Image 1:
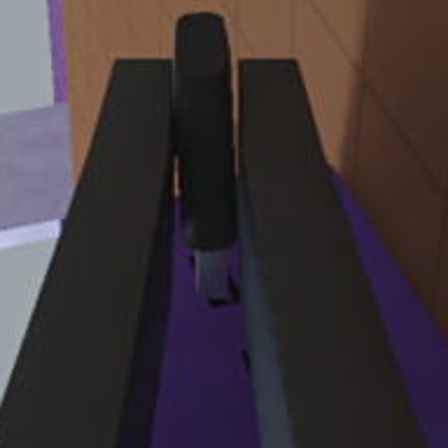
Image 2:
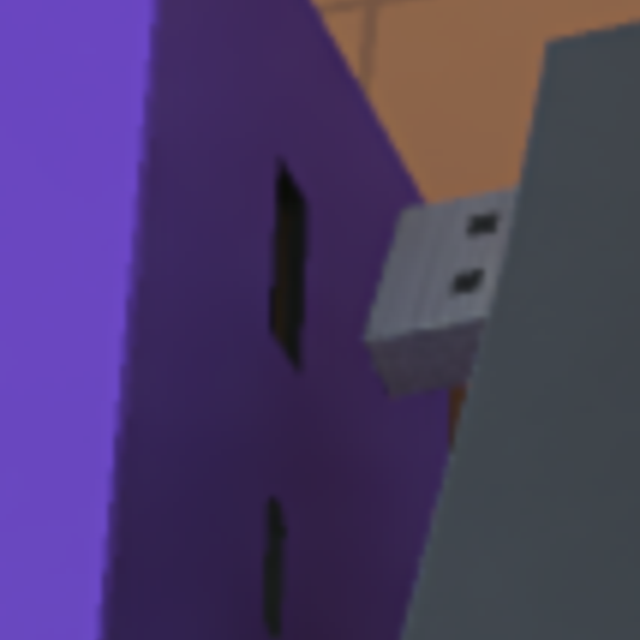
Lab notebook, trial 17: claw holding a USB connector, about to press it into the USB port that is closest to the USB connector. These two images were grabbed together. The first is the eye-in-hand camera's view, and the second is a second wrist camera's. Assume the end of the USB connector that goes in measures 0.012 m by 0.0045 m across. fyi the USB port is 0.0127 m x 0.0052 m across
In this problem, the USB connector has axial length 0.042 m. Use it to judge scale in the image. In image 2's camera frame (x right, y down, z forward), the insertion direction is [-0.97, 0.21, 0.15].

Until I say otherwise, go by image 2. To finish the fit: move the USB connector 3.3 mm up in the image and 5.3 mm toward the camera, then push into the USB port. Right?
No. That move goes the wrong way. Swing the USB connector's rear end 4 degrees away from the camera, pivoting on its tip. Roll it 17 degrees counterclockwise, as seen from its rear end. Shift the USB connector 3.3 mm up in the image and 5.3 mm away from the camera. Then slide it straight in.
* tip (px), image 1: (213, 270)
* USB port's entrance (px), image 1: (214, 278)
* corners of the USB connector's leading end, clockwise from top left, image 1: (198, 242), (227, 241), (228, 299), (198, 300)
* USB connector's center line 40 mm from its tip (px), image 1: (200, 58)
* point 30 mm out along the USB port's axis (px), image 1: (213, 123)
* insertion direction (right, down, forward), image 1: [0.01, 0.85, 0.53]
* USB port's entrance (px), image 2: (289, 264)
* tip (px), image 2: (394, 302)
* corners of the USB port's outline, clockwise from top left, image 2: (277, 152), (309, 203), (301, 379), (268, 328)
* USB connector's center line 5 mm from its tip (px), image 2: (477, 286)
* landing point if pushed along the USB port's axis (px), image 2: (271, 327)
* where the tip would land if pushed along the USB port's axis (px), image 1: (213, 306)
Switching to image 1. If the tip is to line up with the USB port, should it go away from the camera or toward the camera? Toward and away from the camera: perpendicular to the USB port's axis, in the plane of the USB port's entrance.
away
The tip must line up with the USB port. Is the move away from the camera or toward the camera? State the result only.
away
